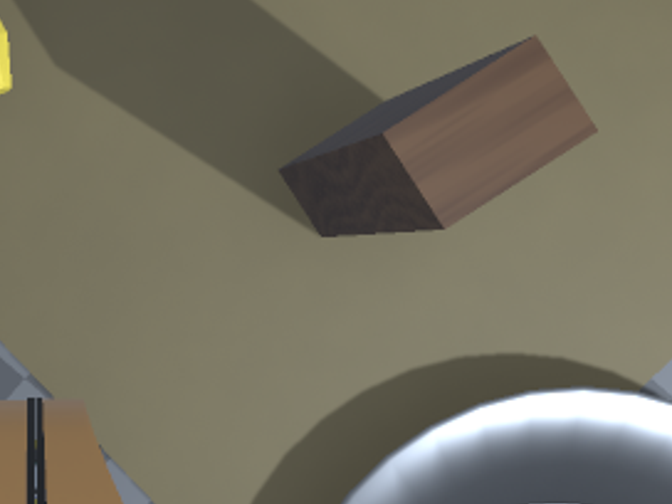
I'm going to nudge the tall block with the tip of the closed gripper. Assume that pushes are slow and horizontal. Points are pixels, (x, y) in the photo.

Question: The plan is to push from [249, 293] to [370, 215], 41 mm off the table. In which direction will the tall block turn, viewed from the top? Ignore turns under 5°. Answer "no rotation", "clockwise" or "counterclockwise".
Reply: counterclockwise

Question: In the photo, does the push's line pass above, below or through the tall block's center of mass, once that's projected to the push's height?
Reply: Below it

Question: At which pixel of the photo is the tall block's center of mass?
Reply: [409, 154]

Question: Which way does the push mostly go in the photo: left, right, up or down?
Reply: right
